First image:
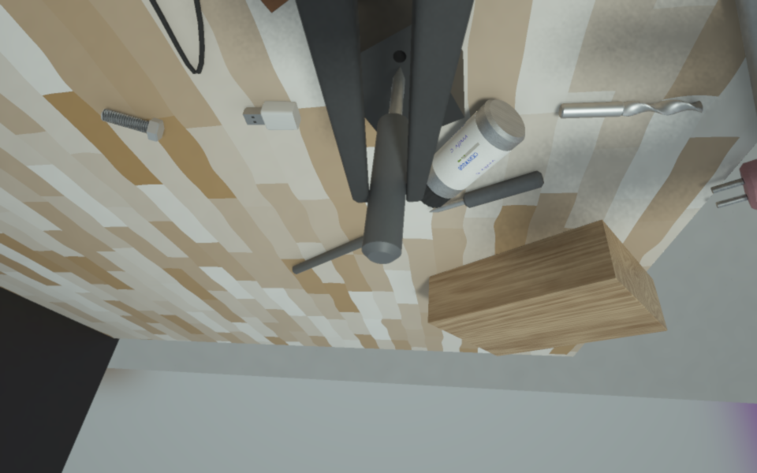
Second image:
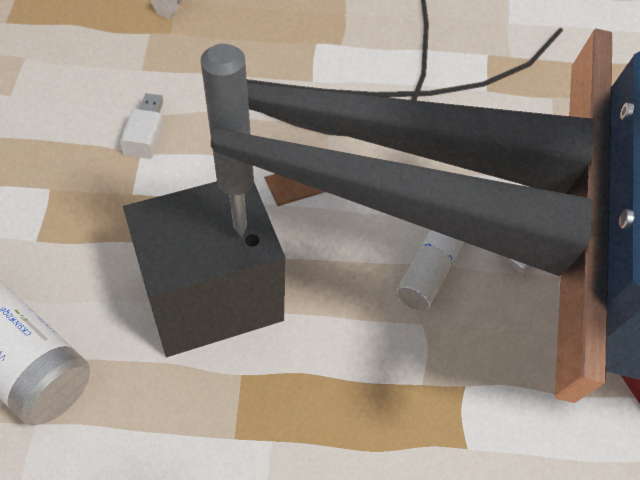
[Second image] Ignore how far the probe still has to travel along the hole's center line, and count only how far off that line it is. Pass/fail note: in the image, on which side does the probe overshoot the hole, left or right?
Left
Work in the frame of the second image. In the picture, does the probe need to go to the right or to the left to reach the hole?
It needs to go to the right.
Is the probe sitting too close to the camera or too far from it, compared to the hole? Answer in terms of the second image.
Too far
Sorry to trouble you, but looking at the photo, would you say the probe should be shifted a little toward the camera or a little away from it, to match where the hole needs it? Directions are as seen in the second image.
toward
